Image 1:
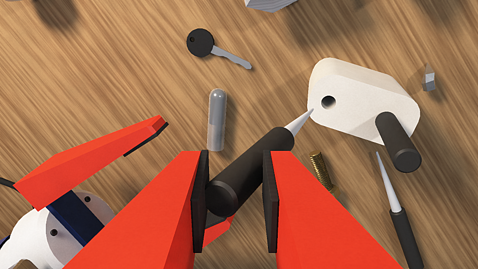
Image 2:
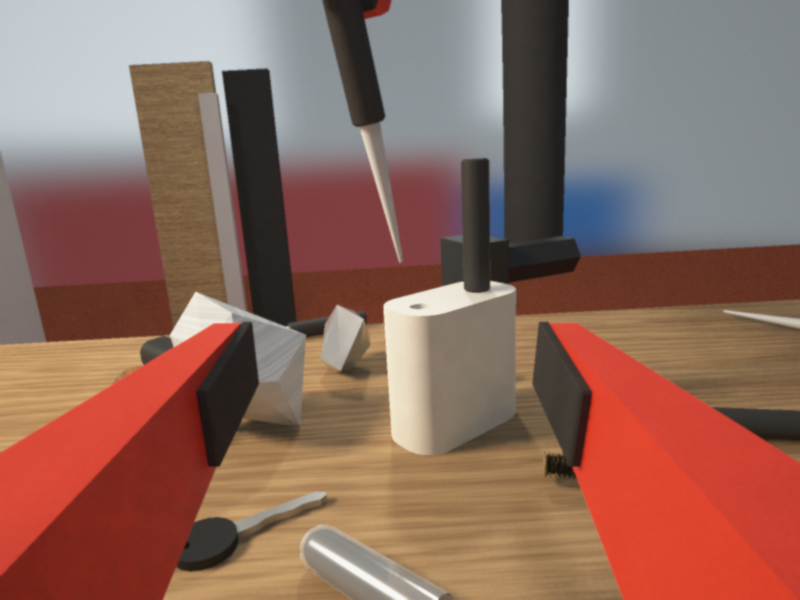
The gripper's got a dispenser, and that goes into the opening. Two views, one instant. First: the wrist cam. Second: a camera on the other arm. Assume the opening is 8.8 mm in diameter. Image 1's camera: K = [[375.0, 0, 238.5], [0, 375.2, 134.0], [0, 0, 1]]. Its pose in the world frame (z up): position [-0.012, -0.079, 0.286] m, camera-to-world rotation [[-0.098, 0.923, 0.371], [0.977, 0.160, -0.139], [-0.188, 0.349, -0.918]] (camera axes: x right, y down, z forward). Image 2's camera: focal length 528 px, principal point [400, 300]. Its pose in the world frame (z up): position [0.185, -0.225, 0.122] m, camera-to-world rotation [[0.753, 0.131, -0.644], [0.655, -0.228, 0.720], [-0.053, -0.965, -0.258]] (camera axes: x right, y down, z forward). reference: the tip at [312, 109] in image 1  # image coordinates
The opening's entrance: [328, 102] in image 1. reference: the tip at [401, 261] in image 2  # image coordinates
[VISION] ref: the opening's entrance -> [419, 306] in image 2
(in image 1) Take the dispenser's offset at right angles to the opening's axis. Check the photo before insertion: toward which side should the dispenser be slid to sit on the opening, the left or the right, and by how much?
The right, 9.1 mm
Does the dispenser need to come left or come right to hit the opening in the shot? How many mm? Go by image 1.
Right, 9.1 mm
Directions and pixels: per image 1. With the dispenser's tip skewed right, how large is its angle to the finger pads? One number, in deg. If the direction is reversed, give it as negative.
+25
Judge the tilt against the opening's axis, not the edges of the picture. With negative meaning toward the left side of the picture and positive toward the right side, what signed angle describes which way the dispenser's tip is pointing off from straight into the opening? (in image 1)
+14°
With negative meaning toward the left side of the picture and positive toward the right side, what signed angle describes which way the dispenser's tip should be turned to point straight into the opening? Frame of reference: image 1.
-14°
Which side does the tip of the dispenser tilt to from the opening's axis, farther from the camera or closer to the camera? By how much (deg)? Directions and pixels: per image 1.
farther, 3°
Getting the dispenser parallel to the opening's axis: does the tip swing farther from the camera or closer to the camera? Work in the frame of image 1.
closer
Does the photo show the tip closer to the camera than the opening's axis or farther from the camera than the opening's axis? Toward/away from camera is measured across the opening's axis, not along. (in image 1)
closer
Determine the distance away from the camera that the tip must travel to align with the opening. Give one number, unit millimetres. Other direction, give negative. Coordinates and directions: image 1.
+2.6
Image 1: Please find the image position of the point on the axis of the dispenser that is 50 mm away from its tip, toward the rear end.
[284, 136]
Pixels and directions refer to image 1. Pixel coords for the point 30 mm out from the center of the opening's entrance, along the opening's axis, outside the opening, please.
[330, 118]
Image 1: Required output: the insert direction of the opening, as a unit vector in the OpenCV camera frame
[0.19, -0.35, 0.92]
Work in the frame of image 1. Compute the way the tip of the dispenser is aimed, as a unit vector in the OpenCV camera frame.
[0.42, -0.30, 0.86]
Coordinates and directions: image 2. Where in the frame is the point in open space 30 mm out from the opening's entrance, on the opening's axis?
[416, 235]
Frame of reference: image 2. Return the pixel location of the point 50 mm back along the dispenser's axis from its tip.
[372, 134]
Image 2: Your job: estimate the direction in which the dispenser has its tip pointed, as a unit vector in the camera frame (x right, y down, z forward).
[0.21, 0.88, 0.42]
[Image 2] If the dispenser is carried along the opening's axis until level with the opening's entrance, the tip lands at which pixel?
[403, 311]
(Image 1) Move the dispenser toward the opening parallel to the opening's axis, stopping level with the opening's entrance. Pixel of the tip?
[312, 99]
